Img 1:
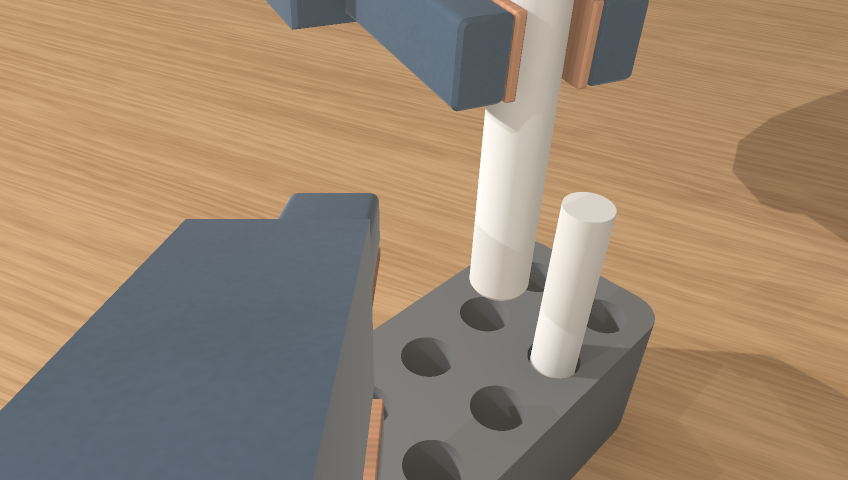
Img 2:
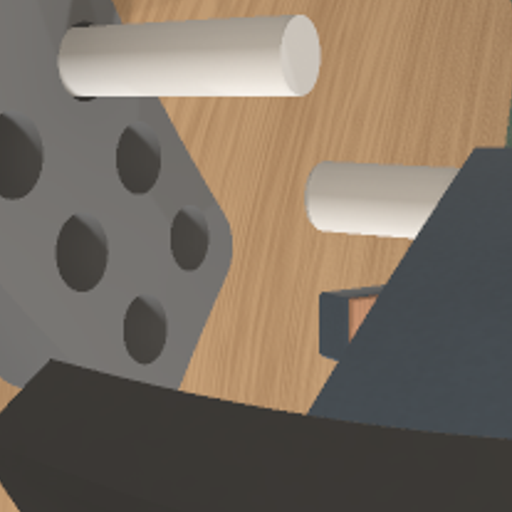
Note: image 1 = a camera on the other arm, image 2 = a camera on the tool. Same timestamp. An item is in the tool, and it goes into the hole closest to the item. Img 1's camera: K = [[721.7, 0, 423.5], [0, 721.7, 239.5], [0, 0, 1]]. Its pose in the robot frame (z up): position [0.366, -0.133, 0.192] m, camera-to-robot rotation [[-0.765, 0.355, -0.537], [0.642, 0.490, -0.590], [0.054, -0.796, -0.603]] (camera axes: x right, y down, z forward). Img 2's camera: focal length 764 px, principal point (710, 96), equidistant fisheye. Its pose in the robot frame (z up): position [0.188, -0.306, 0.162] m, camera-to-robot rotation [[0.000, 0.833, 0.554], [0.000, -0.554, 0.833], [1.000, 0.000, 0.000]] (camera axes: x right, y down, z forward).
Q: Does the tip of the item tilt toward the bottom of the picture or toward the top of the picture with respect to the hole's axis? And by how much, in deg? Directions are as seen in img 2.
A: up, 1°
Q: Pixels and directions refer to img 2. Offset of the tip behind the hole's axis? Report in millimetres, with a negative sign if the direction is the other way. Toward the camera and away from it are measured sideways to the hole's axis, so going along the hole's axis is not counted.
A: 2.5
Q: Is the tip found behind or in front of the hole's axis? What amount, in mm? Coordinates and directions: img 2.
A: behind, 2.5 mm
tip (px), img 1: (498, 282)
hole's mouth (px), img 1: (498, 407)
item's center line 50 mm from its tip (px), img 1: (525, 67)
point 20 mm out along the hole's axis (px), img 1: (508, 353)
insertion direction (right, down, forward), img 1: [-0.05, 0.80, 0.60]
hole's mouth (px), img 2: (139, 158)
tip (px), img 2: (319, 195)
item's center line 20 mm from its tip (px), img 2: (417, 202)
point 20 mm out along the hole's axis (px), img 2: (211, 161)
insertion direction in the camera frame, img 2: [-1.00, 0.00, 0.00]
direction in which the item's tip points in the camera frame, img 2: [-1.00, -0.02, -0.01]
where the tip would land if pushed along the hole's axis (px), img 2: (146, 184)
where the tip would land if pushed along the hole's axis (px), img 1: (478, 414)
